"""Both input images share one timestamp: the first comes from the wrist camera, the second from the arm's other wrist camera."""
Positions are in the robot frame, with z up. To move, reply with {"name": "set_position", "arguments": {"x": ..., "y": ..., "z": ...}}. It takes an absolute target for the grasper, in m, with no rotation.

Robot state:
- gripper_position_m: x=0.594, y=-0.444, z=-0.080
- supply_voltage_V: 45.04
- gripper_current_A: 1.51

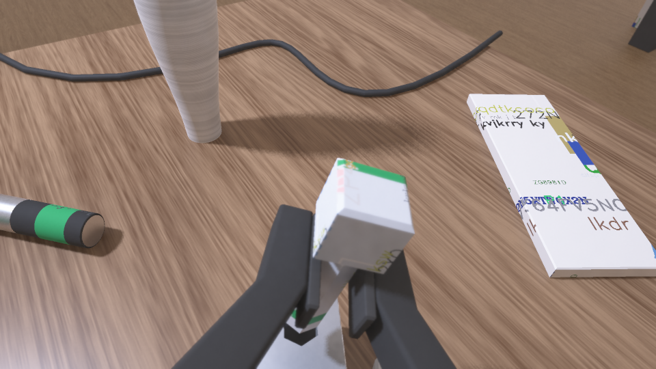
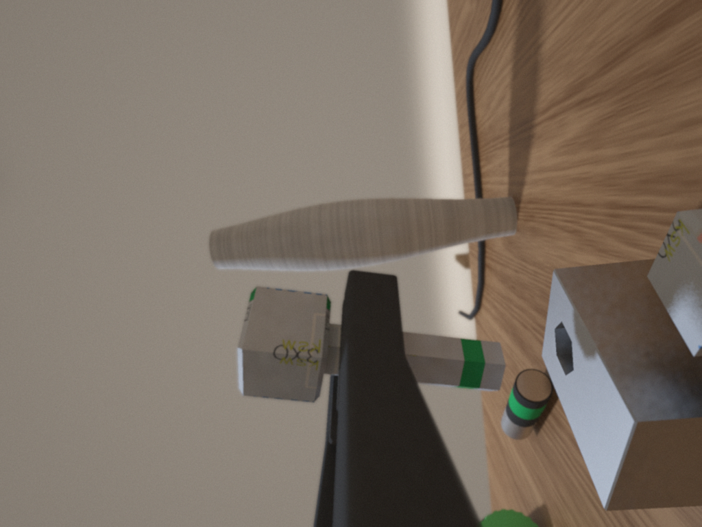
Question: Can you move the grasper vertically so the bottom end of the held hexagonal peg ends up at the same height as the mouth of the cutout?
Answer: {"name": "set_position", "arguments": {"x": 0.594, "y": -0.444, "z": -0.095}}

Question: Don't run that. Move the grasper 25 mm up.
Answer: {"name": "set_position", "arguments": {"x": 0.594, "y": -0.444, "z": -0.055}}
